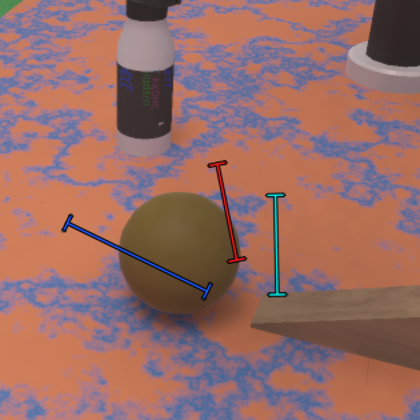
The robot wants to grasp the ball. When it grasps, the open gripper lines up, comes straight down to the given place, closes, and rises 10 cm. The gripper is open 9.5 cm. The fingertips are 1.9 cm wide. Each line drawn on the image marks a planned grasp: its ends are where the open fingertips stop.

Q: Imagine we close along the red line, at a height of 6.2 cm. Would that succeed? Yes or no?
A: No
